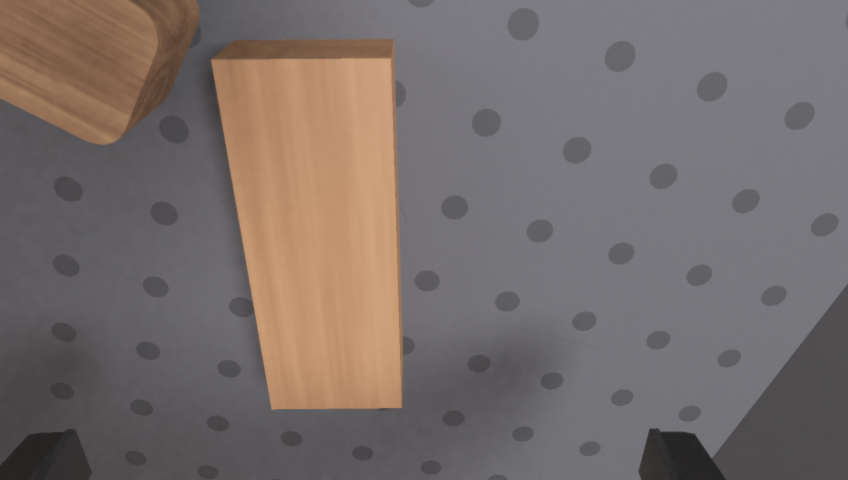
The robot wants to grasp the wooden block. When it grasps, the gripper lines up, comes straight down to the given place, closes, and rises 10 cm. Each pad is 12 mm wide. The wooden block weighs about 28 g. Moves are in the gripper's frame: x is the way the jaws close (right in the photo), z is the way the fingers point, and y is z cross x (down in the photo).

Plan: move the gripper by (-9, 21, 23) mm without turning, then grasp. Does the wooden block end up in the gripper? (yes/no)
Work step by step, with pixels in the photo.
Open fingertips: (112, 437) and (558, 437)
Their height above the table: 23 mm
Way in: clear.
Between the pads: nothing. They close 7 mm short of it.
Answer: no

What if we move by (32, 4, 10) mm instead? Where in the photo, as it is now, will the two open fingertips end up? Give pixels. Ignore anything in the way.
(267, 426) and (775, 425)

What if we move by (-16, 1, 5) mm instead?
(21, 433) and (557, 432)

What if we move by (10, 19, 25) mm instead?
(195, 426) and (637, 425)

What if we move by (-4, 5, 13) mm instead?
(101, 419) and (600, 419)
